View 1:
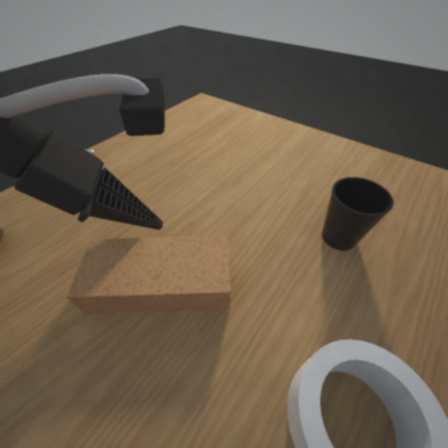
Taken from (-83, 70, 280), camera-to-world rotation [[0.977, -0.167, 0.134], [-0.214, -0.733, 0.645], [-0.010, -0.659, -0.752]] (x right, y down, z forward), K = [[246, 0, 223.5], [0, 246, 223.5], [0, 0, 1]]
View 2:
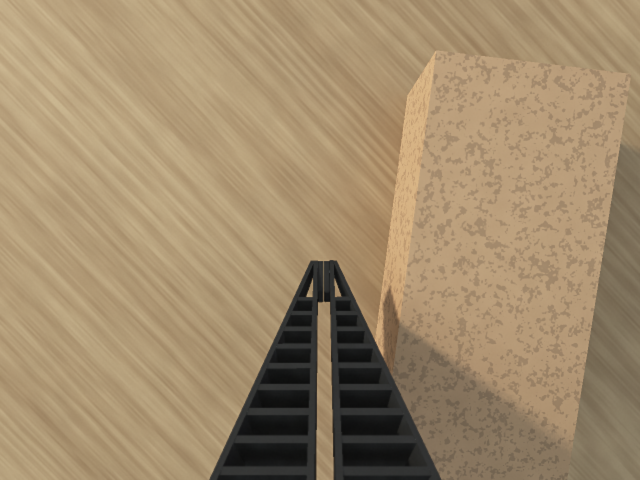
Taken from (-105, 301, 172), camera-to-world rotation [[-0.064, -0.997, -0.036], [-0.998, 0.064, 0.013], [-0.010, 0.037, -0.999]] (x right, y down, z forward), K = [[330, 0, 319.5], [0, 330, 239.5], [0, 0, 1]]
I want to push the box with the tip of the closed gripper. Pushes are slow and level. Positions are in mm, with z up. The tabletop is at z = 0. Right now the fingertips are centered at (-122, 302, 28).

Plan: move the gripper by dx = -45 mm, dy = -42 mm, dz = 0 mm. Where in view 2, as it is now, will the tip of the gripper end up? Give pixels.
(424, 361)

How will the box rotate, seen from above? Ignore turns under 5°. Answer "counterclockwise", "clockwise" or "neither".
counterclockwise
